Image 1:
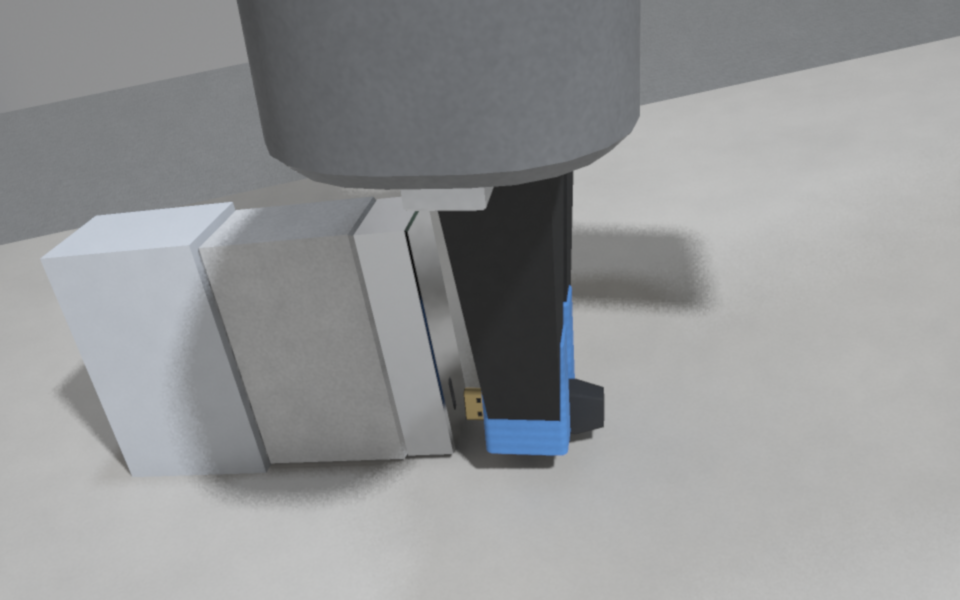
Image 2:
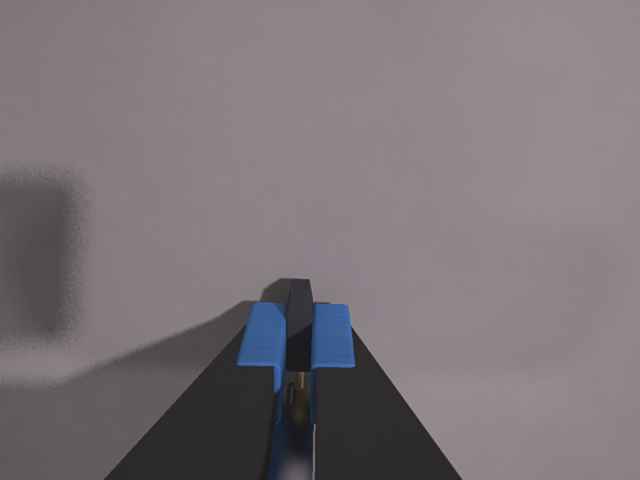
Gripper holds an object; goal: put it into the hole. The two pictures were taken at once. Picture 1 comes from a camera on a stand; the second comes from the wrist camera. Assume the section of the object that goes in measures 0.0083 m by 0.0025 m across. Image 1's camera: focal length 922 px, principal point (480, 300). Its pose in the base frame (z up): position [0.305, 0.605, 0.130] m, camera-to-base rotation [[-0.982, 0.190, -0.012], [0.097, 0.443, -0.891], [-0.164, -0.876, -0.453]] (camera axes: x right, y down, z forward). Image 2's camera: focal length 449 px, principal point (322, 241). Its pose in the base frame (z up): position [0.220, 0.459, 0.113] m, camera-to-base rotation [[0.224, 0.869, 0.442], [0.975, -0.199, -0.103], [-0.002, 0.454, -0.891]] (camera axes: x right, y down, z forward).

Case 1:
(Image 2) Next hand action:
Swing the object's back end 5 deg toward the viewer, pivoting on its leading end. Move the object 2.1 mm to the left and 1.5 mm toward the viewer. Then guide it straight in.
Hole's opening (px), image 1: (452, 393)
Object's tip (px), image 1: (465, 403)
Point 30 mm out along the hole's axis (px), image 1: (584, 386)
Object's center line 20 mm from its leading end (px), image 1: (554, 405)
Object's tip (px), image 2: (299, 380)
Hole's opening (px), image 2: (291, 392)
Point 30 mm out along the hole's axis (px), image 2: (291, 306)
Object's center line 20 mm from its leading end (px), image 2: (299, 320)
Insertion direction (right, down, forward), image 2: [-0.03, 0.89, 0.45]
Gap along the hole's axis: 3.1 mm
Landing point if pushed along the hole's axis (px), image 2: (299, 388)
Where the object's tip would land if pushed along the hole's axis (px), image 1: (452, 404)

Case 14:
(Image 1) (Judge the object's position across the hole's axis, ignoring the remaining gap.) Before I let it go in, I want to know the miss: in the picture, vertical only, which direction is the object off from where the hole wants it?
Down
